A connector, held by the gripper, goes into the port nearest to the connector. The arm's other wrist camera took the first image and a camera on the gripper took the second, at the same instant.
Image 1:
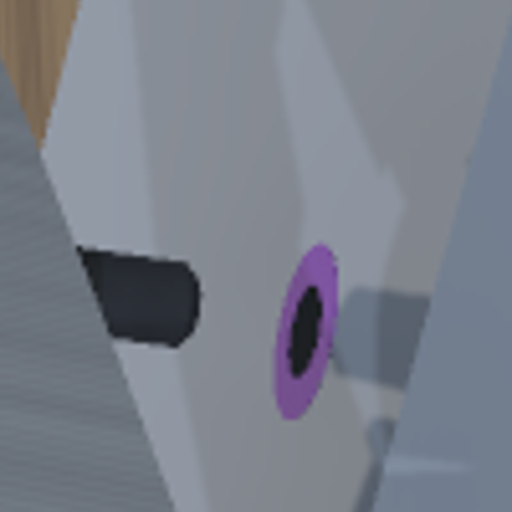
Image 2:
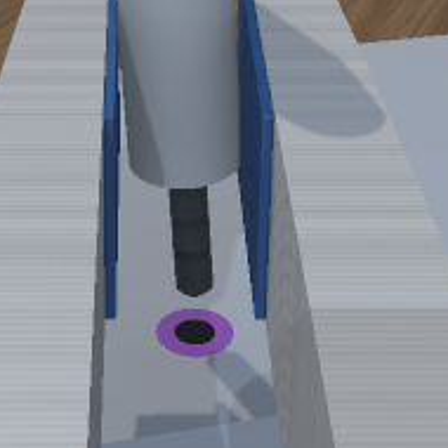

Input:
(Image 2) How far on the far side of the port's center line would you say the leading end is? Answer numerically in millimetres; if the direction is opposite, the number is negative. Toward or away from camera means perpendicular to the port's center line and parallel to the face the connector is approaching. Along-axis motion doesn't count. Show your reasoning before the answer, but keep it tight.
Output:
Image 2: leading end at [194, 288], port at [194, 332]
Image 1: leading end at [192, 306], port at [305, 331]
Let g be the gap along the axis, d the offset away from image 2's camera, and s the offset to the right in image 2
s ≈ 0.0 mm
In image 2 it looks 3.9 mm out along the axis: 0.8 g + 0.59 d = 3.9
In image 1 it looks 0.0 mm across the axis (down is positive): -0.5 d - 0.87 s = 0.0
Solving: g = 4.9 mm, d = 0.0 mm
Answer: 0.0
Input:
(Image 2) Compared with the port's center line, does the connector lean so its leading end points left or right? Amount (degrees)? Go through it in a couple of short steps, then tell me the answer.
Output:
Leading end at [194, 288]
20 mm back along its center line: [181, 98]
If it were straight, that would be at [198, 96]
The difference has a component of 16.5 px left
At about 11.35 px/mm, that's 16.5 / 11.35 = 1.5 mm
Its tail end leans asin(1.5 / 20) = 4° that way, so its leading end points right
Answer: Right, 4 degrees
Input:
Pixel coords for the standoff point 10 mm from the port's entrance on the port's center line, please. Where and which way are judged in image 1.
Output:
[68, 279]
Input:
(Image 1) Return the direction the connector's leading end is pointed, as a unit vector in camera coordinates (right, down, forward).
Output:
[0.99, 0.15, 0.04]
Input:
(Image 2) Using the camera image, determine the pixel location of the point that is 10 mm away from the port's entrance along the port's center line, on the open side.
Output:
[196, 240]
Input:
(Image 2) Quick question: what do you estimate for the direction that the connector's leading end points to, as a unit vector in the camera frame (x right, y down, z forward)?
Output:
[0.07, 0.93, 0.36]
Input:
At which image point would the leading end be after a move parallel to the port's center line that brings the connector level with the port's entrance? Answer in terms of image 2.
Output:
[194, 331]
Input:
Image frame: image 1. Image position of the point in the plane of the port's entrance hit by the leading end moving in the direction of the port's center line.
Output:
[305, 331]
